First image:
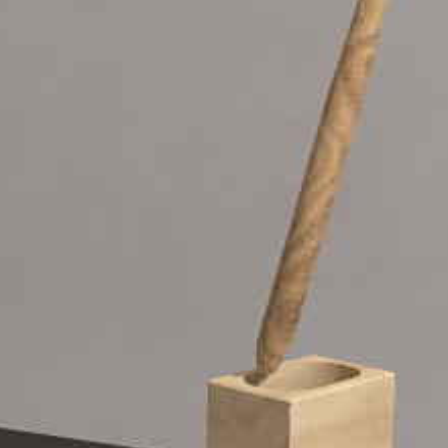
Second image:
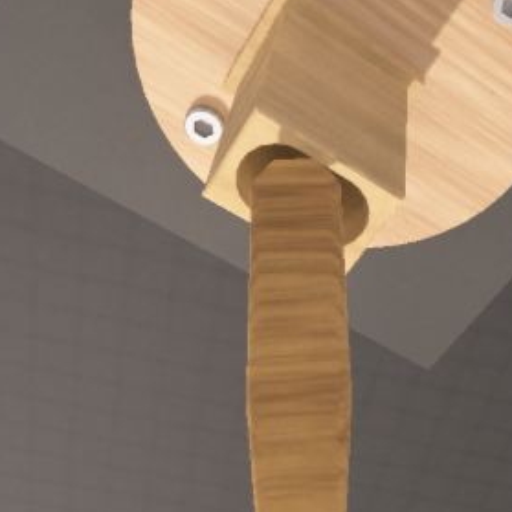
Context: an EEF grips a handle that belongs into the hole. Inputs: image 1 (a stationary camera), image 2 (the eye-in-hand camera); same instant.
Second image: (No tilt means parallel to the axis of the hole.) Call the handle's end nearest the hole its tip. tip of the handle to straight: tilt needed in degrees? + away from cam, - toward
+13°

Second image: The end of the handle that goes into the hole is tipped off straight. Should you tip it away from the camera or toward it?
away

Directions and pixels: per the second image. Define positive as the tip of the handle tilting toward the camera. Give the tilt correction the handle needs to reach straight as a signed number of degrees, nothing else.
-13

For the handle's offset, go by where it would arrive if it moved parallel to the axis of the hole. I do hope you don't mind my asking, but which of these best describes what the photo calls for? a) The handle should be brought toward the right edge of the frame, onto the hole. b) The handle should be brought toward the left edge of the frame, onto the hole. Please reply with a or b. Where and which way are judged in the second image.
a

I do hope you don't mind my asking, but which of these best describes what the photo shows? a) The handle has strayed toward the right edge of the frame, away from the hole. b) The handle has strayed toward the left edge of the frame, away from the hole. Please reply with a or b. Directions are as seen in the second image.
b

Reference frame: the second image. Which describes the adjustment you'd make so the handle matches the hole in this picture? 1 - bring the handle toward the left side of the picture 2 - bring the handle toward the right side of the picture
2

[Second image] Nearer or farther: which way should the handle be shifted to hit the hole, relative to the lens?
Farther

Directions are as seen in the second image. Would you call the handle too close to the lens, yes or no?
Yes

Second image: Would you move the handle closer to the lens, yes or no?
No

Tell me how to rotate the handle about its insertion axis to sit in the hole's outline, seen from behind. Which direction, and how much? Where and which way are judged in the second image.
Clockwise, 34 degrees

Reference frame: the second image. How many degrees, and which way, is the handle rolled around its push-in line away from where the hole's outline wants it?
34° counterclockwise.

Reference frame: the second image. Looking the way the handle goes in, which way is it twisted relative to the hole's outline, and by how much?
Counterclockwise, 34°

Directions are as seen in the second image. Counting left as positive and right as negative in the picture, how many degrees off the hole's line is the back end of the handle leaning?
-8°
